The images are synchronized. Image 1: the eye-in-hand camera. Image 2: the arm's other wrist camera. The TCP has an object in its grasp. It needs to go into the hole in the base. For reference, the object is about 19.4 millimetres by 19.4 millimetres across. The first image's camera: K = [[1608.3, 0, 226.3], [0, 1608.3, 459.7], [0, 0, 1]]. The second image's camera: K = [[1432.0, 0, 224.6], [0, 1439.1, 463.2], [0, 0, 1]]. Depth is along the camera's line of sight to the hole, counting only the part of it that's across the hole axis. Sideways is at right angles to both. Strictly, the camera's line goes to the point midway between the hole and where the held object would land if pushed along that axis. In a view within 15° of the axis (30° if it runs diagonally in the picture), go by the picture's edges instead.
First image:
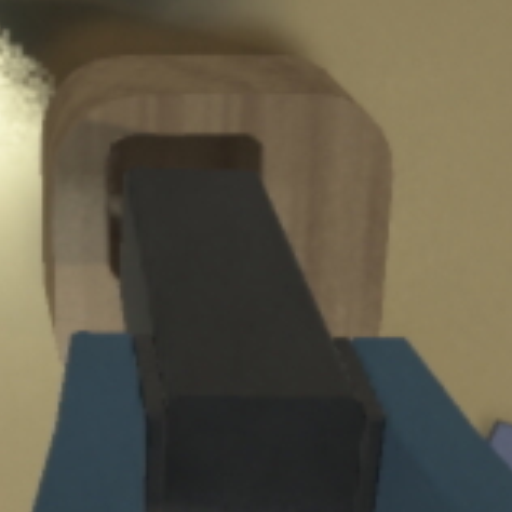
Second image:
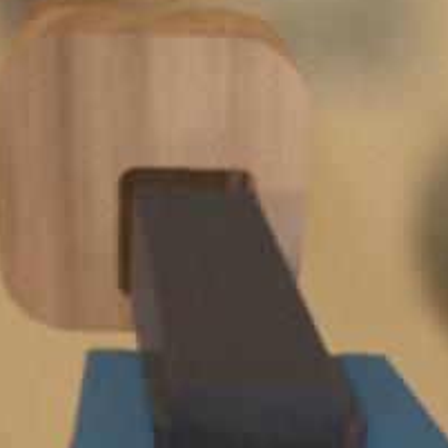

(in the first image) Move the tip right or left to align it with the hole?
Right
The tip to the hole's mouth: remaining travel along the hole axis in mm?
8.7 mm
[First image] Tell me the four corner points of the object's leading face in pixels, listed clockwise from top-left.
(123, 167), (262, 171), (252, 301), (118, 299)
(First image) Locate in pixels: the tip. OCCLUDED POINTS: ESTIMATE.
(189, 236)
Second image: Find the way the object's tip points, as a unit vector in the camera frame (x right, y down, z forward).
[-0.11, -0.45, 0.88]
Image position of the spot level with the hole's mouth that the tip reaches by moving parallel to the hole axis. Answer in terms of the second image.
(191, 230)
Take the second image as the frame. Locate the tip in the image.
(192, 248)
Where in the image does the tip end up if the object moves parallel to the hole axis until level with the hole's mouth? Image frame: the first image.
(180, 216)
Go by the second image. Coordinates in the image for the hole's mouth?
(187, 236)
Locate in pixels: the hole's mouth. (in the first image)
(184, 210)
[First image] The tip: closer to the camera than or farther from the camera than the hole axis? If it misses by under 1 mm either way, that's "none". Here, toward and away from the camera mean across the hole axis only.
none
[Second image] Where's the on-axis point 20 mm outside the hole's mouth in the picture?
(190, 278)
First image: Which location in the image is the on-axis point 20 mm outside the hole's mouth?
(207, 256)
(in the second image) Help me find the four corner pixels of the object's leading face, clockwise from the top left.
(133, 185), (258, 190), (249, 307), (129, 305)
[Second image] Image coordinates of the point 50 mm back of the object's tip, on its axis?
(229, 374)
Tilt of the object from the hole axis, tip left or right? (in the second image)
Left
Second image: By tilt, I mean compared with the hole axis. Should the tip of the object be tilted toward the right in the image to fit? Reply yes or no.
yes
